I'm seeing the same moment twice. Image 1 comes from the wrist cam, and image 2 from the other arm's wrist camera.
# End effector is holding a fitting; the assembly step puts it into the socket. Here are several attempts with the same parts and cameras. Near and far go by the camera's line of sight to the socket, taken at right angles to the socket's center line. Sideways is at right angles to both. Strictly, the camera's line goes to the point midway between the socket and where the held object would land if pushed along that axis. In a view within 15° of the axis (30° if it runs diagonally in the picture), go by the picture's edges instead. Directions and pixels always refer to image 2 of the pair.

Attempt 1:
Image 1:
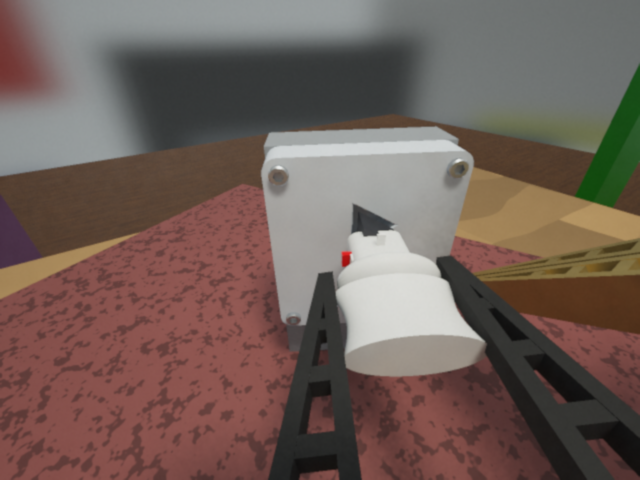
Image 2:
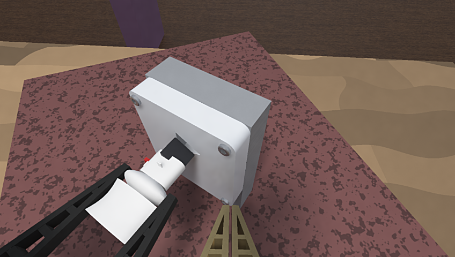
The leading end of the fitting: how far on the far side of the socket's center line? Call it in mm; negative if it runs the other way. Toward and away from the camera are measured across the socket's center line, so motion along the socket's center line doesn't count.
0
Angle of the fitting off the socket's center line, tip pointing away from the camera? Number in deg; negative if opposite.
0
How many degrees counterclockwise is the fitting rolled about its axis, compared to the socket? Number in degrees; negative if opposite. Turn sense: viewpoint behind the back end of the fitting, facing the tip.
0
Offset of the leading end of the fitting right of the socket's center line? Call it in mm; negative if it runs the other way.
0
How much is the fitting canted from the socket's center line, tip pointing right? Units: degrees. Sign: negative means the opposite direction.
0
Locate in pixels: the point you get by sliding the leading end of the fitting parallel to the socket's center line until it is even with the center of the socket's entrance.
x=185, y=145

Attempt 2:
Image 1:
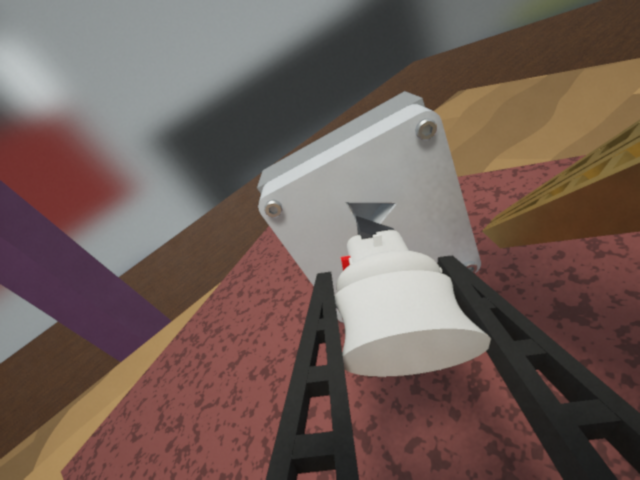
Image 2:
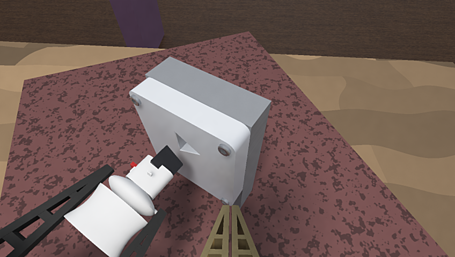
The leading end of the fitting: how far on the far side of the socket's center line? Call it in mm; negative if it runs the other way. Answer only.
2
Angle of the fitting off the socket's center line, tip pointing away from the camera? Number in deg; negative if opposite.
2
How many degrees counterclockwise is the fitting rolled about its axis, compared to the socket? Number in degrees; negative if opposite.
-18
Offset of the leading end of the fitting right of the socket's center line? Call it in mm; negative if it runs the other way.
-2
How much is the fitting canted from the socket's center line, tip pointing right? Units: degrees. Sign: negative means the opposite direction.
1
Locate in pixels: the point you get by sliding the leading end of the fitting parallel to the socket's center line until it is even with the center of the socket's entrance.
x=181, y=144
